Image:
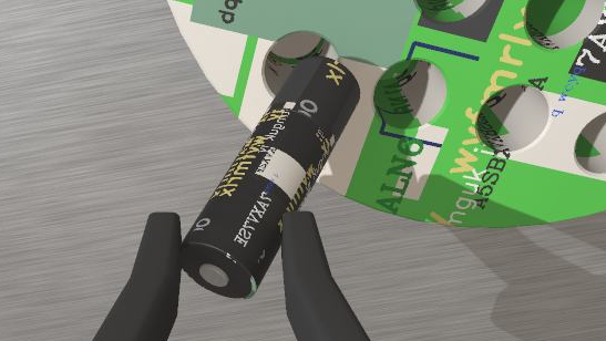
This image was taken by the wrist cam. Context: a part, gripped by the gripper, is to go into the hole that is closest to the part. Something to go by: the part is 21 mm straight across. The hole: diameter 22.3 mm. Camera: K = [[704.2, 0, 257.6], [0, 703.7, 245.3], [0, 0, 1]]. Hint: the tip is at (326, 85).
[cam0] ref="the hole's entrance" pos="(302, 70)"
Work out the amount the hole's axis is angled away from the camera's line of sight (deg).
20

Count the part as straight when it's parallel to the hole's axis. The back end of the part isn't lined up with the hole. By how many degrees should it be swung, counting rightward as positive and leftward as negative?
+31°

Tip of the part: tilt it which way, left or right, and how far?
31° to the left

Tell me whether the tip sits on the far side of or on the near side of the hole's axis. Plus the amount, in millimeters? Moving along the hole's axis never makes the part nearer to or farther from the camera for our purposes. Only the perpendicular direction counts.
2.7 mm to the far side

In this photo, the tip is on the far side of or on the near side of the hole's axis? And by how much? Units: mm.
2.7 mm to the far side

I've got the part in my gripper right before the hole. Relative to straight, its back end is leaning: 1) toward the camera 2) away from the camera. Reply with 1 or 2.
2

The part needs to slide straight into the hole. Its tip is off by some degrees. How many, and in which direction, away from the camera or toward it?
13 degrees, toward the camera.

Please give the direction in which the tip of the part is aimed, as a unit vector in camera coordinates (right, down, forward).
[0.42, -0.75, 0.52]

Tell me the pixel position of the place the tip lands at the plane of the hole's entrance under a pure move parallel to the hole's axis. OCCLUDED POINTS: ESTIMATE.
(322, 74)

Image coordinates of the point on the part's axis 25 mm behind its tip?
(291, 144)

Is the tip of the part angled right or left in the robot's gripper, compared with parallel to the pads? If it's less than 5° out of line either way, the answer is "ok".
Right
